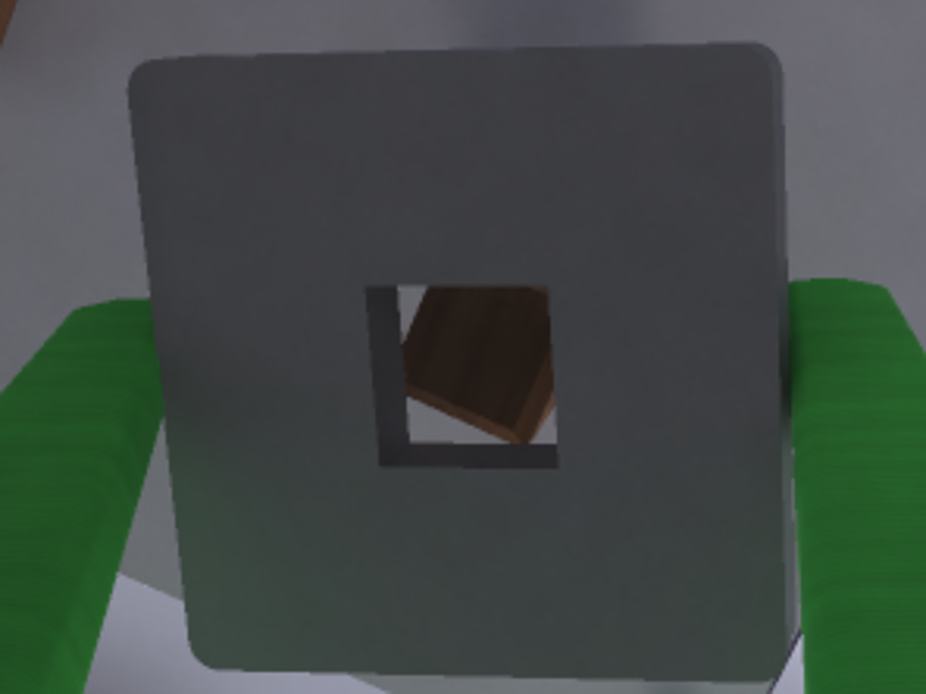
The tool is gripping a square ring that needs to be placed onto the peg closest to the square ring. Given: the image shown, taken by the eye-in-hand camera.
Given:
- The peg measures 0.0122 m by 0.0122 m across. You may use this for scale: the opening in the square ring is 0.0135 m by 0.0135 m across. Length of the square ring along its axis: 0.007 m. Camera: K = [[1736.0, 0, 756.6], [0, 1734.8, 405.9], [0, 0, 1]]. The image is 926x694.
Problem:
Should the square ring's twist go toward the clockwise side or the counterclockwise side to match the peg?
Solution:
clockwise

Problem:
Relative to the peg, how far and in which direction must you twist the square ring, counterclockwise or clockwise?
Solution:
Twist it 27° clockwise.

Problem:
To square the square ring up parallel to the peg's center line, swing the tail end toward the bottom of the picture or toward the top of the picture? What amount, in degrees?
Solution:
up, 1 degree

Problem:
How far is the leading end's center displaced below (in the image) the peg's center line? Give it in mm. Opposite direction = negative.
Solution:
-0.2
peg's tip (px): (481, 354)
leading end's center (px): (488, 357)
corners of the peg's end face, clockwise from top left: (450, 275), (559, 326), (512, 431), (404, 381)
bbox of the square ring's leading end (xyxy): [168, 41, 797, 648]
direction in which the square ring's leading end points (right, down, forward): [0.12, -0.24, 0.96]
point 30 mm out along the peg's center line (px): (387, 453)
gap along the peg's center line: 2.3 mm
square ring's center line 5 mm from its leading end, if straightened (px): (476, 371)
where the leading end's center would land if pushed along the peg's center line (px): (494, 351)
